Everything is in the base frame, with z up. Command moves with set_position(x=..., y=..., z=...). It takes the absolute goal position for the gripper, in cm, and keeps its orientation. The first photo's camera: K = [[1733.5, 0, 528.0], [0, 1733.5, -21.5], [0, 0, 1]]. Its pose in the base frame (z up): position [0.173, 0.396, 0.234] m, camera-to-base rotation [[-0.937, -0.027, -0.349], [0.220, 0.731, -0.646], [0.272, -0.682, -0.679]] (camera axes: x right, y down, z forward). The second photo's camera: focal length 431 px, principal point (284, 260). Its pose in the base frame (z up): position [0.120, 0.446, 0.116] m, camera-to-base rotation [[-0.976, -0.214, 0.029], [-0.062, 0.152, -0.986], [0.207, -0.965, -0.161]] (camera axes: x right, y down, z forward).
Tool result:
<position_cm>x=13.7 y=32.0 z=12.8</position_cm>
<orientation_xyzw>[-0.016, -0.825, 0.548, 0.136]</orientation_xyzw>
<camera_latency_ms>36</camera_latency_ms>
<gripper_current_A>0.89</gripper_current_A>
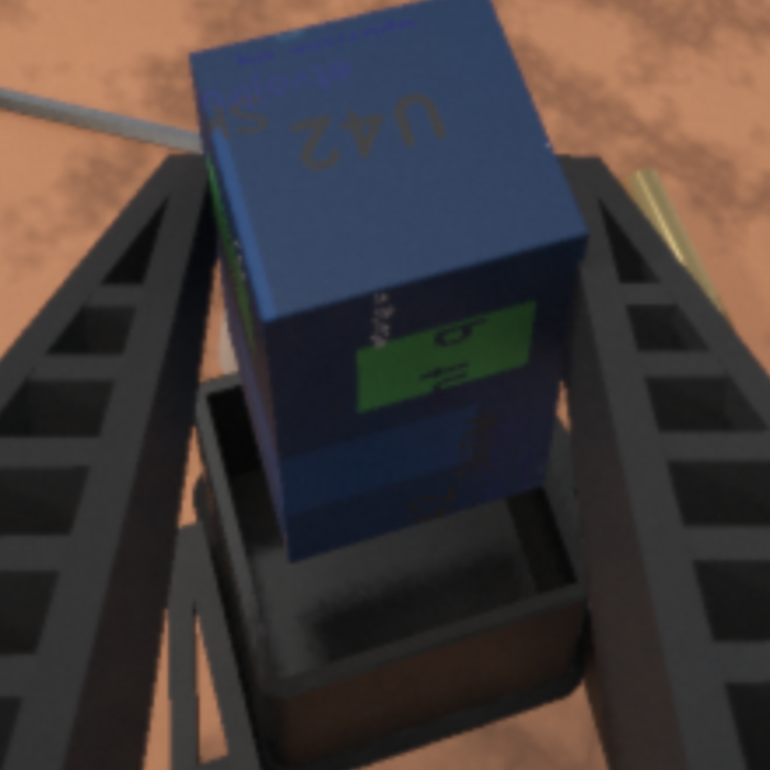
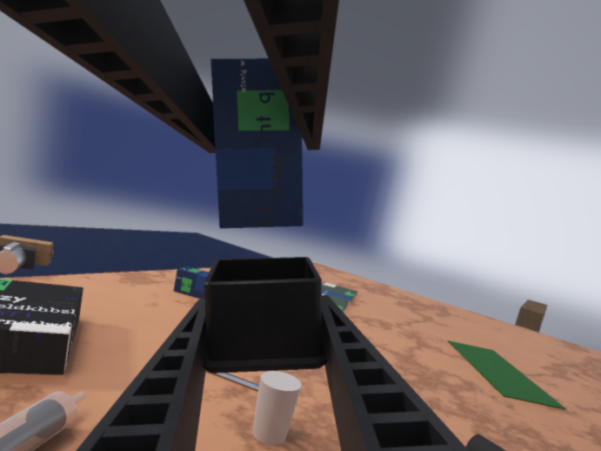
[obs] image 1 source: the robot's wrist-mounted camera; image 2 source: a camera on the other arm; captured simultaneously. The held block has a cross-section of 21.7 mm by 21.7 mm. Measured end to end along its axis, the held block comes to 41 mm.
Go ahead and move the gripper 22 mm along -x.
set_position(x=11.5, y=32.0, z=12.8)
